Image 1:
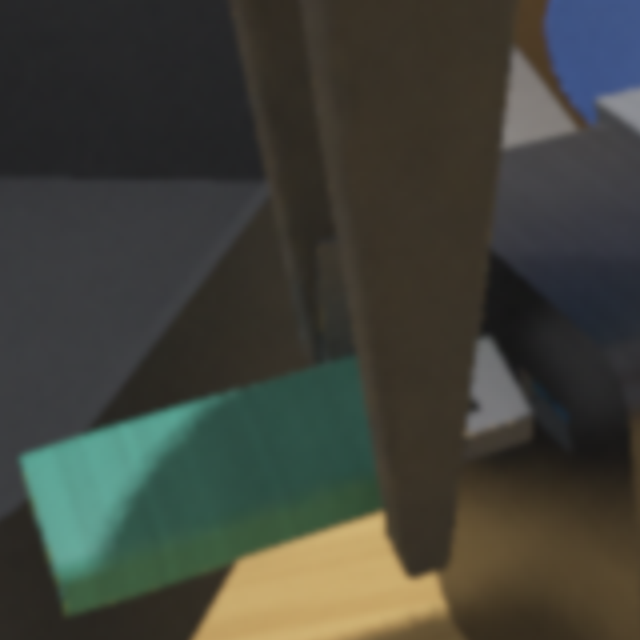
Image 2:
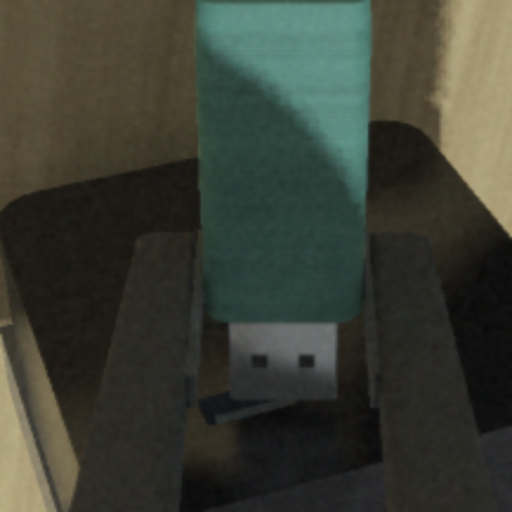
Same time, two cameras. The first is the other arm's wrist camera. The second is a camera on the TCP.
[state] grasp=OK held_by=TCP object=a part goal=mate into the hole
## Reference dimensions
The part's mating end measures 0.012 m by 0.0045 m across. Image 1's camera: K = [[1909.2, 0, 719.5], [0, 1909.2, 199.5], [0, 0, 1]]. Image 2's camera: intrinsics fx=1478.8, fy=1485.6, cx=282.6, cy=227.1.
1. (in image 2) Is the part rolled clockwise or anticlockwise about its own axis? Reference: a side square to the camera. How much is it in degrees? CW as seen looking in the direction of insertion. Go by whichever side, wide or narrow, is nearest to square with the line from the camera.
0 degrees

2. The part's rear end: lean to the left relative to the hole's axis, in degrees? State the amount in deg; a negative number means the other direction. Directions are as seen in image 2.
-1

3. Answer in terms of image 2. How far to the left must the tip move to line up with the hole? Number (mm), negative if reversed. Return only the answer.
3.6

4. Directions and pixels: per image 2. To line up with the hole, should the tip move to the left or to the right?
left

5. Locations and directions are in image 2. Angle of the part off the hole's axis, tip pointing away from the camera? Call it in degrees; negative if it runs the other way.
-3

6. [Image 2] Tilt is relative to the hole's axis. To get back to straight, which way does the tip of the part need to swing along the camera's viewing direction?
Away from the camera

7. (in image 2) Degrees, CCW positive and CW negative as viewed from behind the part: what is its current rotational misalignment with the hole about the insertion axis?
-20°

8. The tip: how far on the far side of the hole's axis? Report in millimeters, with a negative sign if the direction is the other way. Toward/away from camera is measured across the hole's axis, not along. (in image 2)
-0.8
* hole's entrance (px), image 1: (543, 408)
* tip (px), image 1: (511, 387)
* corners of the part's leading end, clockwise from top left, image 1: (490, 335), (533, 412), (532, 440), (489, 363)
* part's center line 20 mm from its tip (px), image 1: (332, 443)
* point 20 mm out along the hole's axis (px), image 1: (367, 462)
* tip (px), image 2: (283, 388)
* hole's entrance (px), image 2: (252, 399)
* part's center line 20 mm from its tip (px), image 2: (283, 241)
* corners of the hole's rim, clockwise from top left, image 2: (195, 399), (295, 373), (310, 400), (207, 426)
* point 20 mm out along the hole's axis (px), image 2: (246, 261)
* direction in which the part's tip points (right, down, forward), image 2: [0.00, 0.84, 0.54]
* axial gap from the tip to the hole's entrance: 2.2 mm
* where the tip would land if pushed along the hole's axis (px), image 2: (283, 403)
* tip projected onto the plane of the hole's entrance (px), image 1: (530, 381)
